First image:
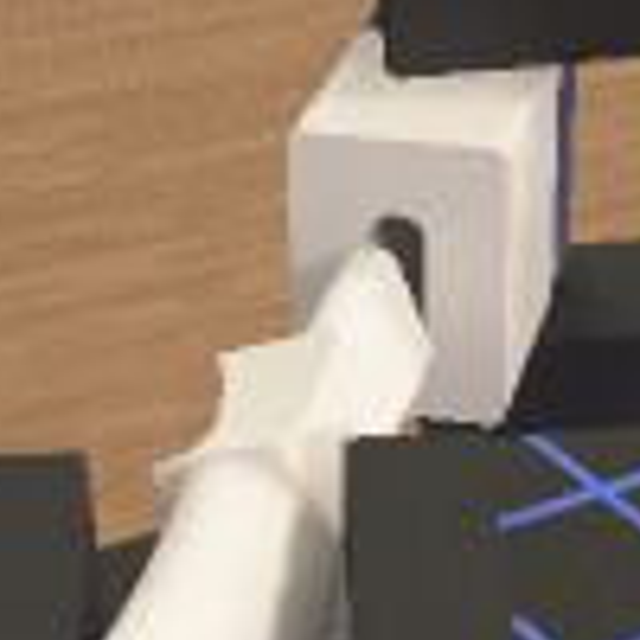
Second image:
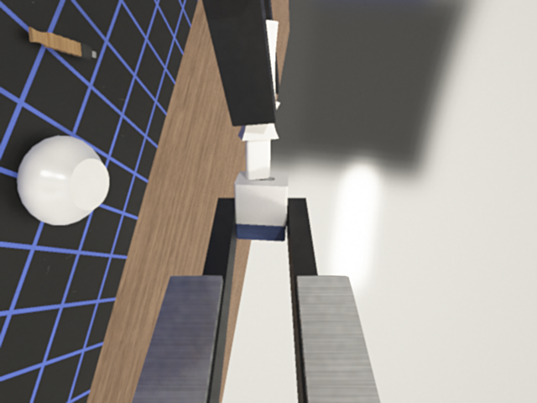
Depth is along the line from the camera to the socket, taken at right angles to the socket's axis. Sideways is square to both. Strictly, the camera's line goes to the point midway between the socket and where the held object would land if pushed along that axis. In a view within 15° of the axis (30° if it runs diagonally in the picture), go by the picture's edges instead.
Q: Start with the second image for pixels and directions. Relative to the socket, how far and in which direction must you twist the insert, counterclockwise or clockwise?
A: Twist it 21° clockwise.
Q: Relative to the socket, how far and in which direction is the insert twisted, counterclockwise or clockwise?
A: It's twisted 21° counterclockwise.
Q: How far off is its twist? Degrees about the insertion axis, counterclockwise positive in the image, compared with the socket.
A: +21
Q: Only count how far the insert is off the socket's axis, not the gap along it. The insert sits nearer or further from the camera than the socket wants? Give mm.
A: Further, 1 mm.
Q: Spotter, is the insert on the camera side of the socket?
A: No
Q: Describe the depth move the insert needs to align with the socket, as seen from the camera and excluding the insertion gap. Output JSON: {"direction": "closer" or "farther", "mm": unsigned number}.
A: {"direction": "closer", "mm": 1}
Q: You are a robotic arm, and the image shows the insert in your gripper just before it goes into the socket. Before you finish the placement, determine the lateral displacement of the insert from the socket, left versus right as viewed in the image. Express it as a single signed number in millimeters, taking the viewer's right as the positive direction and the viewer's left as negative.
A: -2 mm
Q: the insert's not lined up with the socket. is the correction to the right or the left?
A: to the right
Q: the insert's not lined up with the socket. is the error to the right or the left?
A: to the left
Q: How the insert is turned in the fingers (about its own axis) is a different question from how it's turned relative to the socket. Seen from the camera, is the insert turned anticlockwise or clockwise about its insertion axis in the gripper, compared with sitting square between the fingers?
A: Anticlockwise
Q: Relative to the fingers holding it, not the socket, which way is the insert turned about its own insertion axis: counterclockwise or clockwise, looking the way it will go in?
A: Counterclockwise
